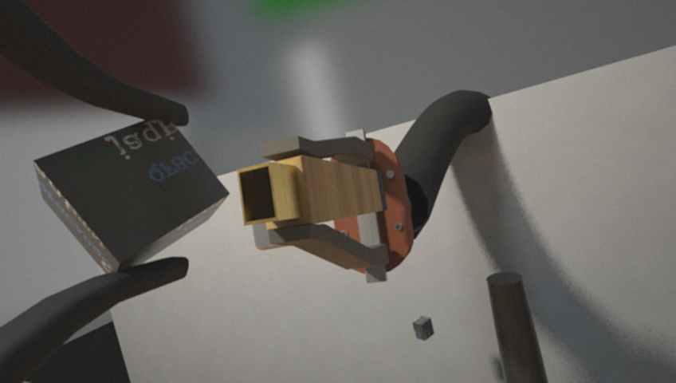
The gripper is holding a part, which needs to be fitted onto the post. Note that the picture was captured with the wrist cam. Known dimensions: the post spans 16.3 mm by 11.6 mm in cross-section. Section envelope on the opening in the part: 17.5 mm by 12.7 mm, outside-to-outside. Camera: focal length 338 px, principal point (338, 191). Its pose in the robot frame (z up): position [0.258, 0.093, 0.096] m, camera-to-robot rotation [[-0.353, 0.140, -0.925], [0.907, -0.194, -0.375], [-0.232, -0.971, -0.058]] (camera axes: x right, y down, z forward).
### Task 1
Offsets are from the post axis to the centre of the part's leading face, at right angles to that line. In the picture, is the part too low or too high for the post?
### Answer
It's too high in the picture.
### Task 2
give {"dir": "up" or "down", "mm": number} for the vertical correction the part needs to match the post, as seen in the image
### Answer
{"dir": "down", "mm": 5.5}
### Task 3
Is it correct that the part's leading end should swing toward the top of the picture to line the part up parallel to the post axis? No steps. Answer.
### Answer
no
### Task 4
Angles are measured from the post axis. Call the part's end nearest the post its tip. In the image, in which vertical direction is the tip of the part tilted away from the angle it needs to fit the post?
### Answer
Up
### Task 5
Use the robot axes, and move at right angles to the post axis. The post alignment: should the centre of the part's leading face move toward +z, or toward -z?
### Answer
-z
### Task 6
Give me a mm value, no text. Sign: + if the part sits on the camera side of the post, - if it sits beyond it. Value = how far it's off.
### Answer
-2.0
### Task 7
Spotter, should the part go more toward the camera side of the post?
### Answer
Yes
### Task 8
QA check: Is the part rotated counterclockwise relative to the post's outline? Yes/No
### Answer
Yes
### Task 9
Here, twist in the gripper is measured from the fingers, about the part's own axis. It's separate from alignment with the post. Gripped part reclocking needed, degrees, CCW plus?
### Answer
-26°
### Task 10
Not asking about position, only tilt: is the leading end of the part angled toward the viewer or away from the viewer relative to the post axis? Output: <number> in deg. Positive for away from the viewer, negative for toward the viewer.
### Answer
-16
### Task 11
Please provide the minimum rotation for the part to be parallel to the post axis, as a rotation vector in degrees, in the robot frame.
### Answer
[-3, -26, 21]
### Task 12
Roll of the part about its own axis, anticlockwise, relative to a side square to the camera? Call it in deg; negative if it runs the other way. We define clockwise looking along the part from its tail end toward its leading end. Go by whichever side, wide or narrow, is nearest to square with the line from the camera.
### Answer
16
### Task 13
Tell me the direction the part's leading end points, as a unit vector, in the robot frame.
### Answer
[-0.89, 0.35, 0.30]
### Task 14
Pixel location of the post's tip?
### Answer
(256, 194)
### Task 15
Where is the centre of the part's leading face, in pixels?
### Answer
(189, 170)
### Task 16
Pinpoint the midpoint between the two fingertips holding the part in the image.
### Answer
(178, 191)
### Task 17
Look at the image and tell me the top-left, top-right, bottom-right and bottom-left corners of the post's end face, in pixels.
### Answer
(236, 169), (269, 161), (278, 220), (244, 225)
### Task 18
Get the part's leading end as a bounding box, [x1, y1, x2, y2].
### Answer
[153, 112, 231, 219]
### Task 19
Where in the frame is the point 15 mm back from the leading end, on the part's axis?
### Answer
(123, 204)
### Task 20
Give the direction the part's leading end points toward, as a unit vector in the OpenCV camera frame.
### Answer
[0.56, -0.48, 0.67]
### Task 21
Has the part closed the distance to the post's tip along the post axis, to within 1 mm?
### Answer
no
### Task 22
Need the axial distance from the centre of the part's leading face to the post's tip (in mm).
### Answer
22.3
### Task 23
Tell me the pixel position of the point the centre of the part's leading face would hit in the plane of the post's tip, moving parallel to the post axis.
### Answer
(251, 174)
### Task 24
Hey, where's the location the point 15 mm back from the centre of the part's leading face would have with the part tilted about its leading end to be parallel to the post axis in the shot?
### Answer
(124, 165)
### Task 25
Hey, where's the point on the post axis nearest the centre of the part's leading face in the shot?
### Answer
(195, 195)
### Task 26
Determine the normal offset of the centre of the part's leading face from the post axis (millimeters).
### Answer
5.8
